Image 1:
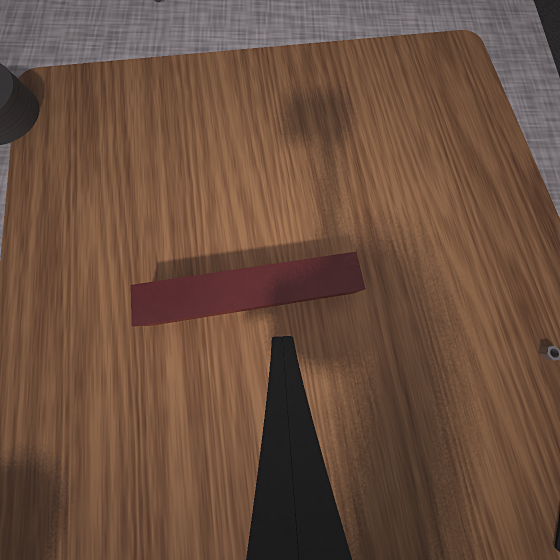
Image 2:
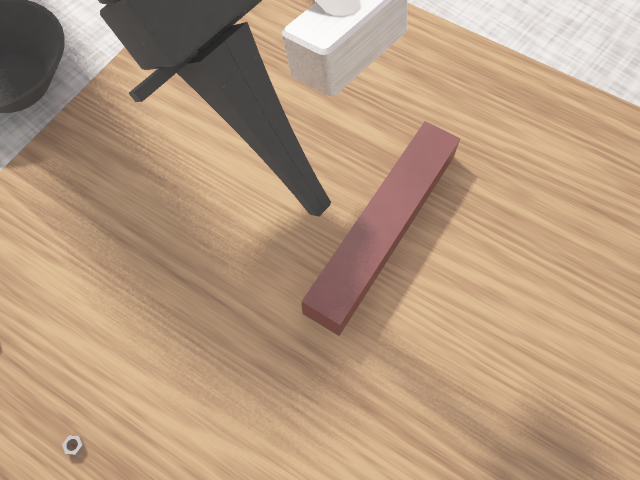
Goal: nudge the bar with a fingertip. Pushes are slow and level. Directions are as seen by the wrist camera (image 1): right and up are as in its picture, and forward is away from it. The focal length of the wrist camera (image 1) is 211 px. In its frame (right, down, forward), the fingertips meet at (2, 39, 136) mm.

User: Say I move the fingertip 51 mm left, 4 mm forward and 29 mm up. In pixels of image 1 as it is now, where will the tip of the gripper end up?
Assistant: (205, 294)

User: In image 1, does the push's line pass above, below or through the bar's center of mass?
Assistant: Below it

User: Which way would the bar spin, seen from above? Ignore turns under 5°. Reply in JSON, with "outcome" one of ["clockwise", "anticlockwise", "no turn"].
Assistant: {"outcome": "clockwise"}

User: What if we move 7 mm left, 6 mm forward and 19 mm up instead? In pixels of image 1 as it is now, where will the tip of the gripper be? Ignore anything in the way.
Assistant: (271, 310)

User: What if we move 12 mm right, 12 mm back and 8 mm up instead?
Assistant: (302, 332)

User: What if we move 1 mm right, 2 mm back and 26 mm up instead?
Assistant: (283, 300)
